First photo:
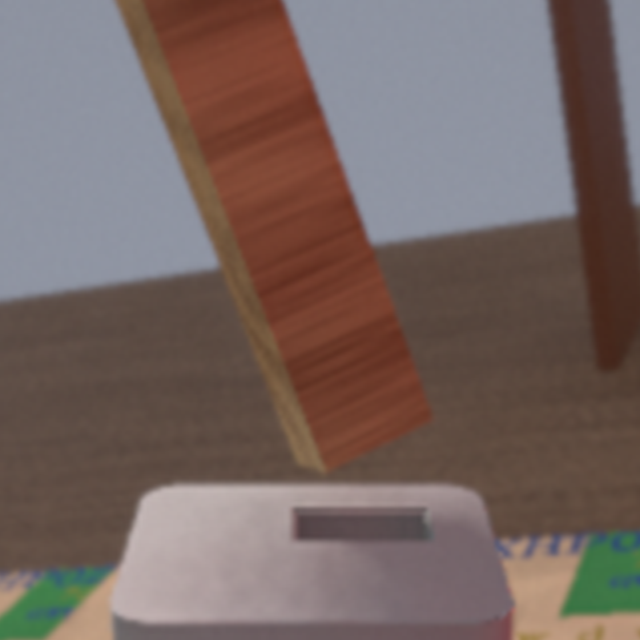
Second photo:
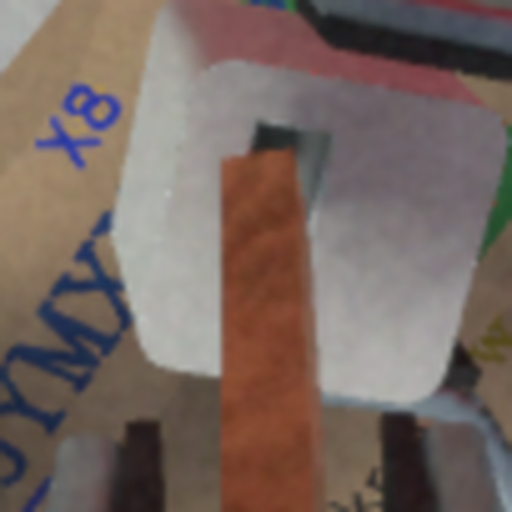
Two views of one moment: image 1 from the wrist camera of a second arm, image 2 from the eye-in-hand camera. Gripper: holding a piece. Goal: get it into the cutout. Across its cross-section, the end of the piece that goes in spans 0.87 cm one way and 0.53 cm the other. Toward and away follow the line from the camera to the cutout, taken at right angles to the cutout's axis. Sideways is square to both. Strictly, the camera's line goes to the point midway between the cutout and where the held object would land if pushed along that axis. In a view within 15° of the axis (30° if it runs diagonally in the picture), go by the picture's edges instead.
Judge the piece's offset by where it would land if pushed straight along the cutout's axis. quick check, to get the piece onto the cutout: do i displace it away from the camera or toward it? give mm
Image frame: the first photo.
toward the camera, 2 mm
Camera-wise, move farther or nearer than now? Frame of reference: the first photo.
Nearer
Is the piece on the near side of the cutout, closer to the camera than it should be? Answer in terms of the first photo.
No
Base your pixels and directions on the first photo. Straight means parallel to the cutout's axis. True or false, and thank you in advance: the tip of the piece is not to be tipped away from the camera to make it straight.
False
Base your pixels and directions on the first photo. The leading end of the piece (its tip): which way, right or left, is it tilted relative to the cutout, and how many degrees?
Right, 21°
